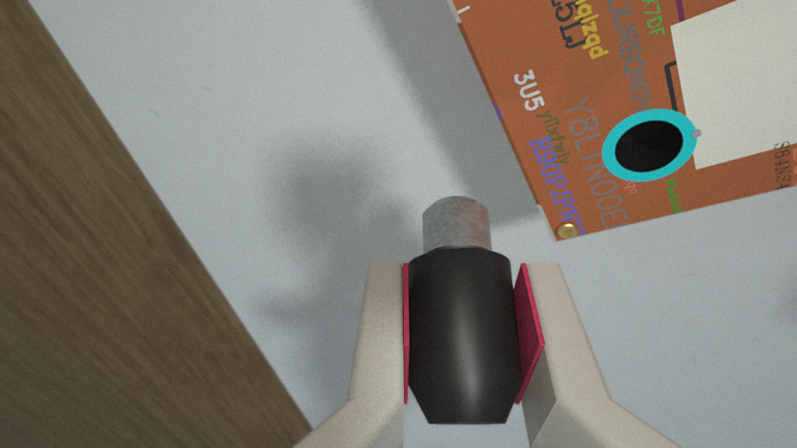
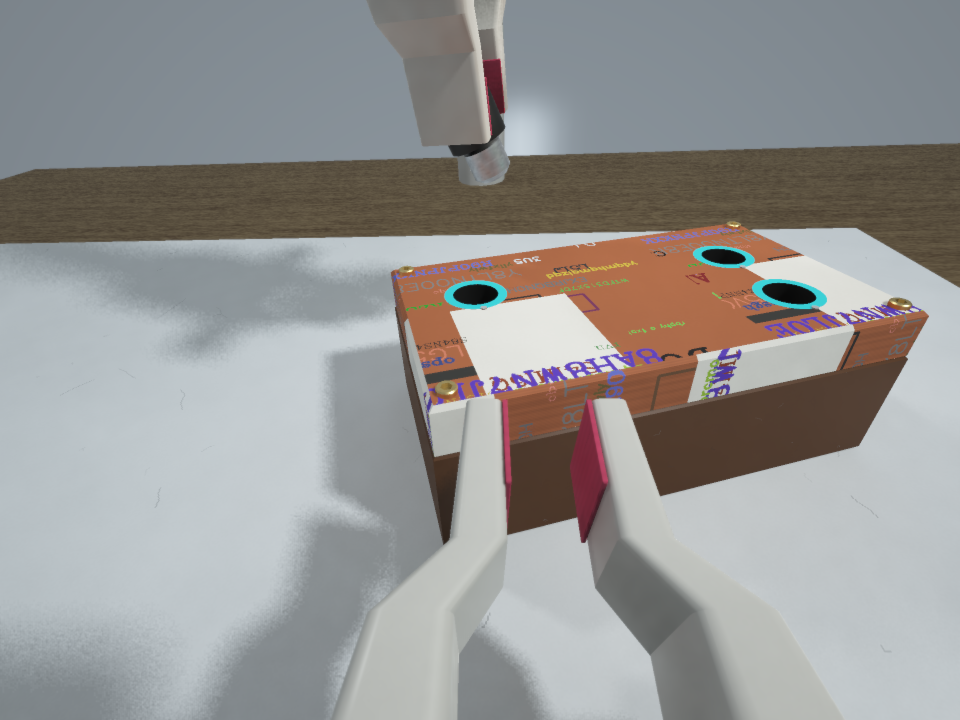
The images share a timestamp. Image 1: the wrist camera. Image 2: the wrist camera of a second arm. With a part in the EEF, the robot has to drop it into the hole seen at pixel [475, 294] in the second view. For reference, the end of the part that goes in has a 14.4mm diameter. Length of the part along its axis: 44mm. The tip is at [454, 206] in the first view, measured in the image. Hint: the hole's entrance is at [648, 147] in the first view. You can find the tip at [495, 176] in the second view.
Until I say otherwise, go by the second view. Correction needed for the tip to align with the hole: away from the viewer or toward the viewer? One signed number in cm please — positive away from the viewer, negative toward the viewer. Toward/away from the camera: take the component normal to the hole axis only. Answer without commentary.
-4.42
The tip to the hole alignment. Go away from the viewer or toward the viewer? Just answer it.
toward
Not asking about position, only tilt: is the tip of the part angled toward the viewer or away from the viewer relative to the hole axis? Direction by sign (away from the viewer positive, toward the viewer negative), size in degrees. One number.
4
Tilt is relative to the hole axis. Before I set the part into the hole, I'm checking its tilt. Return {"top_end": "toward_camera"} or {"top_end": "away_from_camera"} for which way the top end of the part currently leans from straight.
{"top_end": "toward_camera"}
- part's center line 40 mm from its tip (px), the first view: [465, 400]
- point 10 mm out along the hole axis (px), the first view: [657, 171]
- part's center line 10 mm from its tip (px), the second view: [483, 151]
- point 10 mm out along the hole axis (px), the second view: [474, 266]
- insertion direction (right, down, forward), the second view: [0.04, 0.82, 0.57]
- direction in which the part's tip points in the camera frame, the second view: [0.44, 0.70, 0.55]
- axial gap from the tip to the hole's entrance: 2.68 cm
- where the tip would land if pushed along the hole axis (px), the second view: [496, 244]
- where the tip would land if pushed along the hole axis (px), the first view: [463, 140]
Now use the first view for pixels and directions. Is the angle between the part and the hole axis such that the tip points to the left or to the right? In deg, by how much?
left, 2°
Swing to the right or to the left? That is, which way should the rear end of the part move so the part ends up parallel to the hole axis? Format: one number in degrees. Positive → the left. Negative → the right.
2
